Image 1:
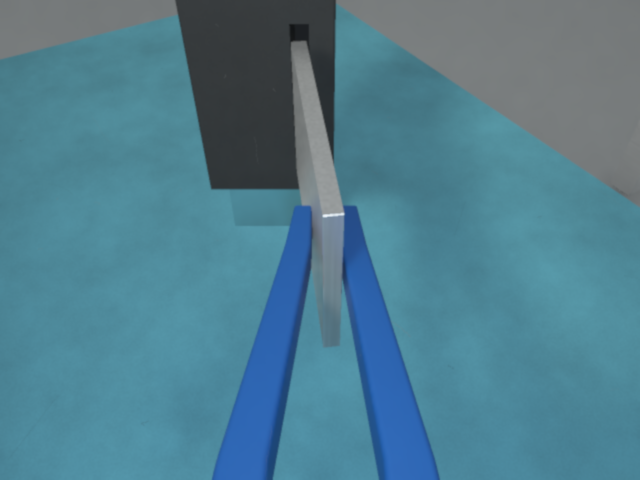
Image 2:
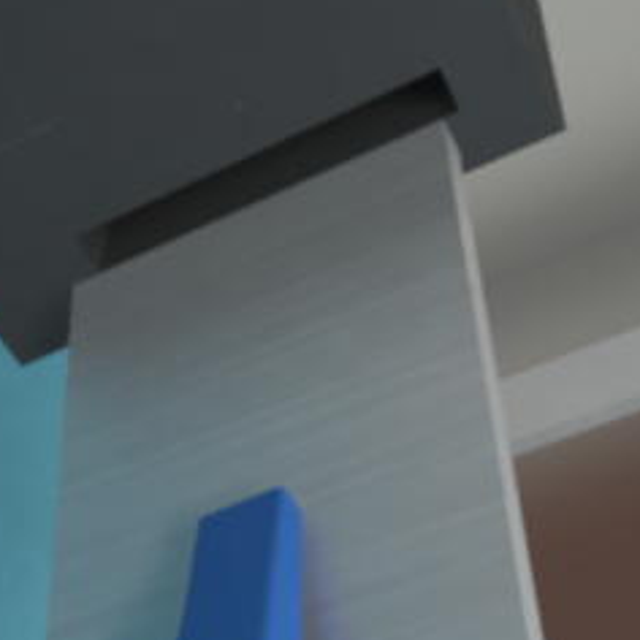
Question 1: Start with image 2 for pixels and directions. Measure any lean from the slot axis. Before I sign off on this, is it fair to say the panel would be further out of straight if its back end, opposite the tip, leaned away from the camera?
Yes
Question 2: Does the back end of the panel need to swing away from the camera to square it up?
No
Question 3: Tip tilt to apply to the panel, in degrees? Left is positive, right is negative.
-4°
